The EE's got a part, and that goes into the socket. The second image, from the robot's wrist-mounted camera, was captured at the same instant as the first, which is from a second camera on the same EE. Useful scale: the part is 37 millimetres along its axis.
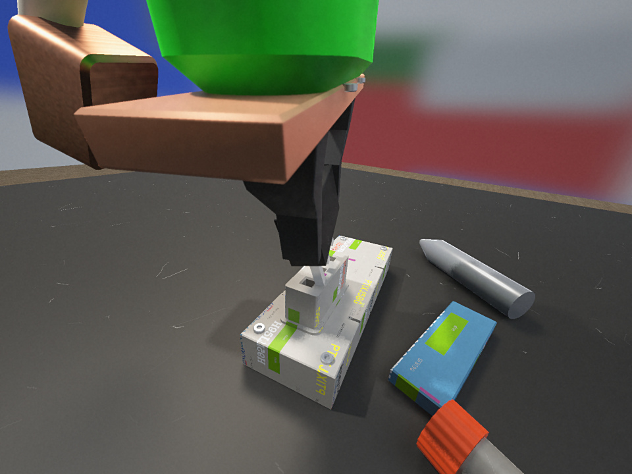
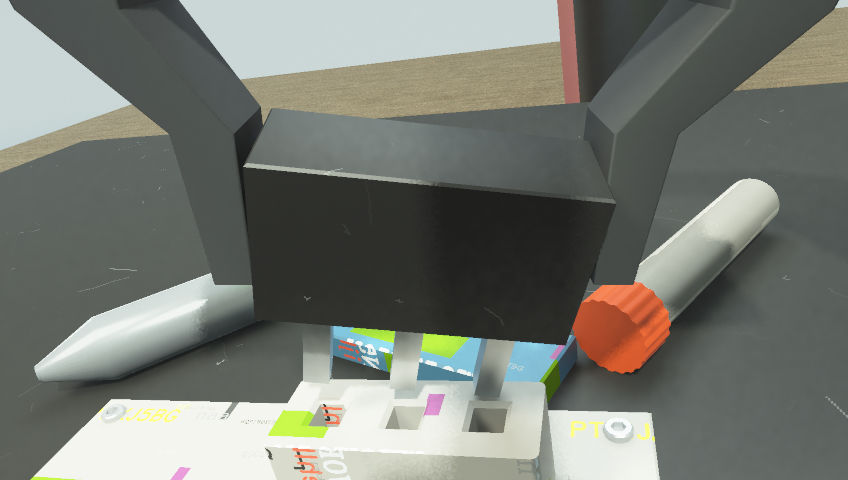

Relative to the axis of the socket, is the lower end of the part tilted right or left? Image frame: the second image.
Left
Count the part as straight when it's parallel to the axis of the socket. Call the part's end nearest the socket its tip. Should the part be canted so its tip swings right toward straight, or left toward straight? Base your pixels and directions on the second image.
Right
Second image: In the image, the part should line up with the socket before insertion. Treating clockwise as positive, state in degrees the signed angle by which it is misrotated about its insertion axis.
-13°
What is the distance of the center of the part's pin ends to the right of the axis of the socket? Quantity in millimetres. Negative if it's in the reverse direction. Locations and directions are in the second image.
0.8
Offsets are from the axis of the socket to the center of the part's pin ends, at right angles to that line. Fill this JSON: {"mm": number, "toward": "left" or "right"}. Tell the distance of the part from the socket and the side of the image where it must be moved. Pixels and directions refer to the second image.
{"mm": 0.8, "toward": "left"}
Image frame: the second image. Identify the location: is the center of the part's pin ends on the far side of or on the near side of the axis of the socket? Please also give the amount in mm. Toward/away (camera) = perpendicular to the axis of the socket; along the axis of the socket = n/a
2.0 mm to the far side
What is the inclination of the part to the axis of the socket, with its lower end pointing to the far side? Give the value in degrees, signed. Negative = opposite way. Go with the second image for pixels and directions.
15
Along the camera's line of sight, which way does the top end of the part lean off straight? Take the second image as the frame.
Toward the camera
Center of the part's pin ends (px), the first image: (325, 261)
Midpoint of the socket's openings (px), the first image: (320, 268)
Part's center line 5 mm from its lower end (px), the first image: (323, 253)
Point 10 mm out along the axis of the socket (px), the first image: (322, 249)
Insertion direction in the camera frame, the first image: [-0.06, 0.91, 0.42]
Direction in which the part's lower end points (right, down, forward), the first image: [0.21, 0.77, 0.60]
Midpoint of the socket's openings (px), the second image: (404, 413)
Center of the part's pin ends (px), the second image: (402, 379)
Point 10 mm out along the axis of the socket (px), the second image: (390, 356)
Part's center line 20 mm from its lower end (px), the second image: (416, 272)
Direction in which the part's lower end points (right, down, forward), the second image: [-0.11, 0.79, 0.60]
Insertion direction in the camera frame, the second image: [0.17, 0.89, 0.41]
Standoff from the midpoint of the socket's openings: 4.4 mm
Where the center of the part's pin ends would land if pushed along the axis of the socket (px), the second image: (408, 403)
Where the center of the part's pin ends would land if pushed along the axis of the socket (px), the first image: (324, 269)
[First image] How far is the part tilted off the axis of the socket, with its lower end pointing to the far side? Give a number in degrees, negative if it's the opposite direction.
15
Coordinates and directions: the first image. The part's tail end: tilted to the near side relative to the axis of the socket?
Yes
